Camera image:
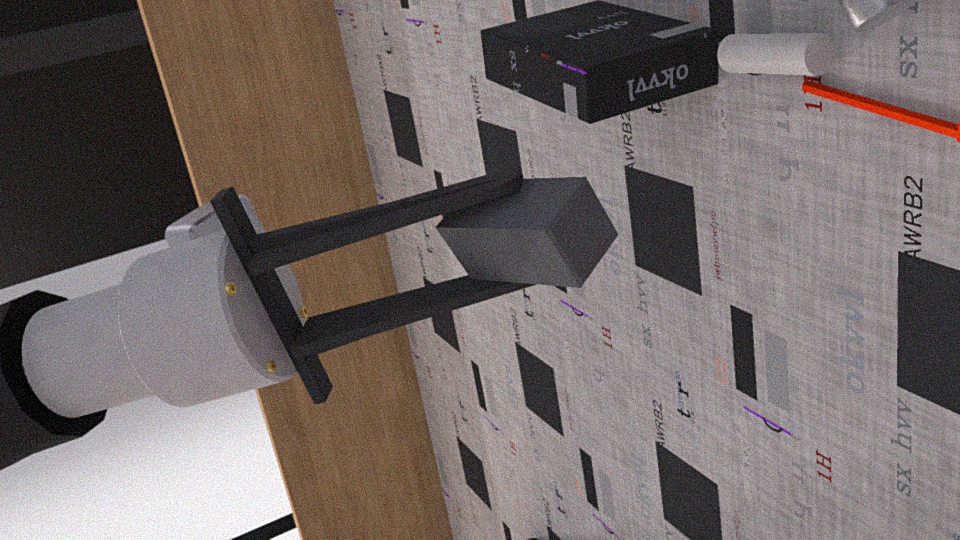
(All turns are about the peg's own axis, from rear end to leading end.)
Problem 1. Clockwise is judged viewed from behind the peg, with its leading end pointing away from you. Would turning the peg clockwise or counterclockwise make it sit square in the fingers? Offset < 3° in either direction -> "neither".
Counterclockwise
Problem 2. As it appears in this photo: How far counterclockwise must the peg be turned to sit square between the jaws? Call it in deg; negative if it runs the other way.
-13.5
